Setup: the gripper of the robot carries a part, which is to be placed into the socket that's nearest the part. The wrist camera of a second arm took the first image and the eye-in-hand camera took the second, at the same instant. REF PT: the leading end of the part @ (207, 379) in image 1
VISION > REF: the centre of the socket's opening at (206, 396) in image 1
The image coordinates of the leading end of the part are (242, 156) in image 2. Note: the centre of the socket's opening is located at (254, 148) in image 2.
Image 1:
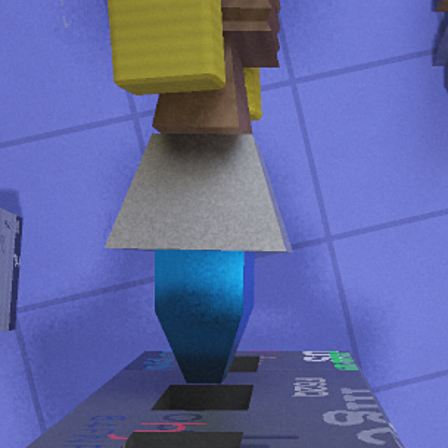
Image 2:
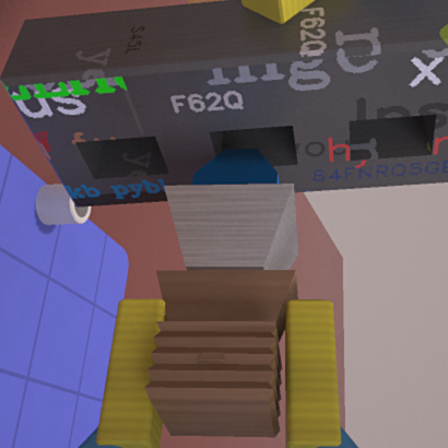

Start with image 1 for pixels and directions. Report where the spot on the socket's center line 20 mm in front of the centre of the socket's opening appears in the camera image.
(204, 258)

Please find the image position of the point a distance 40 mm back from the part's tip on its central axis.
(209, 103)

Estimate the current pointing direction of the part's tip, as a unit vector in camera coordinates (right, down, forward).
[-0.02, 1.00, 0.09]

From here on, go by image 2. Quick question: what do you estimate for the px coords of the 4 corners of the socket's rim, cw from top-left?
(209, 131), (292, 125), (297, 164), (219, 170)

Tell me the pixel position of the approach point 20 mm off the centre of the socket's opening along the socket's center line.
(252, 217)

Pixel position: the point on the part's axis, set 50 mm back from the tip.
(221, 359)

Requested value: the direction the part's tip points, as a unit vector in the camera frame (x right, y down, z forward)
[0.04, -0.77, 0.63]

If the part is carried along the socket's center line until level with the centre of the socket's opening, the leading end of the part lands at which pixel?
(242, 149)

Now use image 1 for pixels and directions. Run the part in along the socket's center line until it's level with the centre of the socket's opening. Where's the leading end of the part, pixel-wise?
(207, 393)

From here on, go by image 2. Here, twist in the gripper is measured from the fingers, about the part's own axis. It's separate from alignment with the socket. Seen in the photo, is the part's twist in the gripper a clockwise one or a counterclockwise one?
It's a counterclockwise twist.

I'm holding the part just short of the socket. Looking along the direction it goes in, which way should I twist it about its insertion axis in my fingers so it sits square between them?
Clockwise

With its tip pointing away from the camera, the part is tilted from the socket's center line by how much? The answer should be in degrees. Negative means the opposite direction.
+1

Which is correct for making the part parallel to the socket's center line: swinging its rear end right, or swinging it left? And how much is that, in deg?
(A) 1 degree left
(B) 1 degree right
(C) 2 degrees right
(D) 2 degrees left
C

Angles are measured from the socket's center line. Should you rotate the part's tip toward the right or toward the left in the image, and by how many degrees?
Toward the left, 2°

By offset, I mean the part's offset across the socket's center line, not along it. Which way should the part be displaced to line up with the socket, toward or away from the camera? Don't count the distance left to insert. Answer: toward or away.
toward

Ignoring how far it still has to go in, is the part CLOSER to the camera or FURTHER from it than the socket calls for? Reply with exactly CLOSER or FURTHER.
FURTHER

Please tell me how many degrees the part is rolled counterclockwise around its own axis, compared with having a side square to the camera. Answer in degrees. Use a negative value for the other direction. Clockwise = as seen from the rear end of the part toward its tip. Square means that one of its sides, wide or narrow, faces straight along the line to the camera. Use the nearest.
+10
